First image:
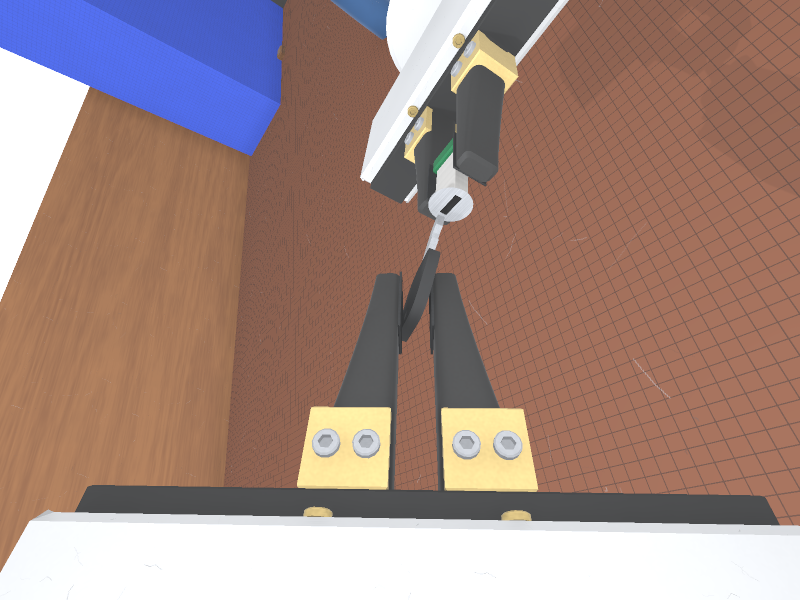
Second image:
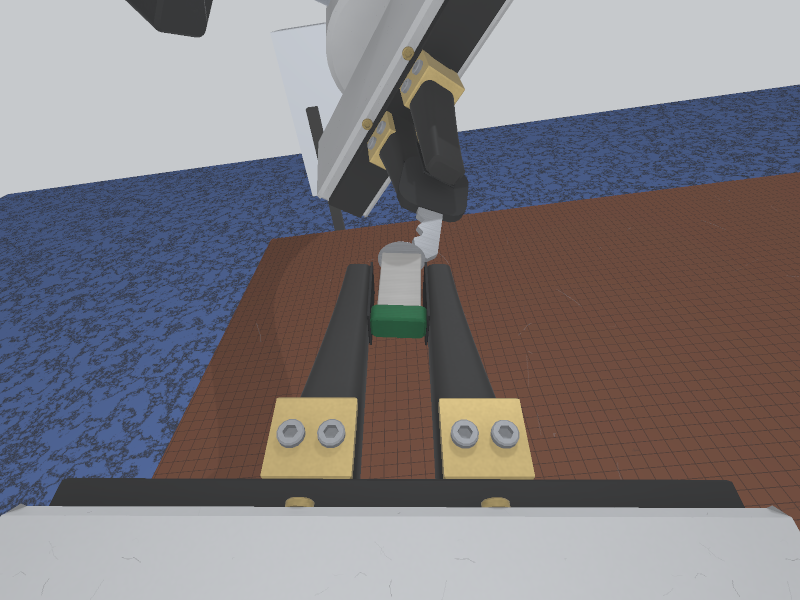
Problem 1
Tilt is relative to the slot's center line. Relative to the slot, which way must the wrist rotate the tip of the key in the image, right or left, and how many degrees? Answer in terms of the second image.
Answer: Right, 7 degrees
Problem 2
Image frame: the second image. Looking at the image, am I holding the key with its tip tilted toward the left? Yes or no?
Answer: Yes
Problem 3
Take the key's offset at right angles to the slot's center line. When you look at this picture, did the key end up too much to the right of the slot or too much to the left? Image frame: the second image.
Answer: right
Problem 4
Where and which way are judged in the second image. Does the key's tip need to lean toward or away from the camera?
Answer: It needs to lean toward the camera.
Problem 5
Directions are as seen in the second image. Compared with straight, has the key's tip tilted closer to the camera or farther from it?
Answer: Farther from the camera.
